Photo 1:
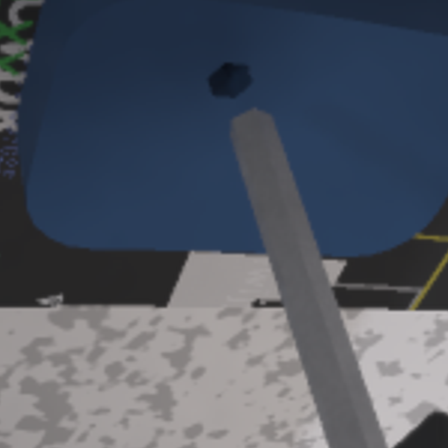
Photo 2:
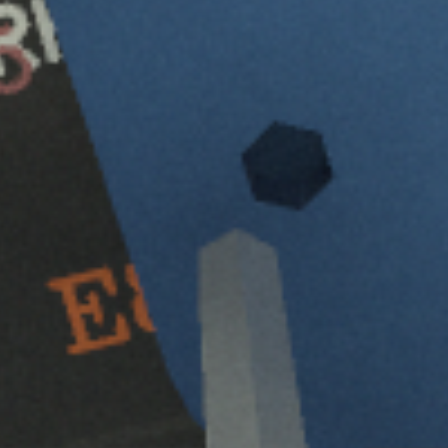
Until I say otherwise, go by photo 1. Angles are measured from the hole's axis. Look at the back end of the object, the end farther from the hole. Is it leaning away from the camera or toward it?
Away

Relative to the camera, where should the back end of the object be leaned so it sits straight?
Toward the camera

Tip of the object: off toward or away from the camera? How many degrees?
Toward, 2°

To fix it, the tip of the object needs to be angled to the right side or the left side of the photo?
It needs to be angled to the left side.

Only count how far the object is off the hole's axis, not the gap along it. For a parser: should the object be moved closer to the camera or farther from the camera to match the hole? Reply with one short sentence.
It should be moved farther from the camera.

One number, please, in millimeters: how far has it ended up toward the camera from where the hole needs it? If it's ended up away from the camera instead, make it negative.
+3.8 mm

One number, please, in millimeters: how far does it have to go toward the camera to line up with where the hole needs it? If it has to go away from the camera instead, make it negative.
-3.8 mm

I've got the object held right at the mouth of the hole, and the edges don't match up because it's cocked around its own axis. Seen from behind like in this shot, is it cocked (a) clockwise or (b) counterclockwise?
a

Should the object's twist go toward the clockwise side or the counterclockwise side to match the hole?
counterclockwise

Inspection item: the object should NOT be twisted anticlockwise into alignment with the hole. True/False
False
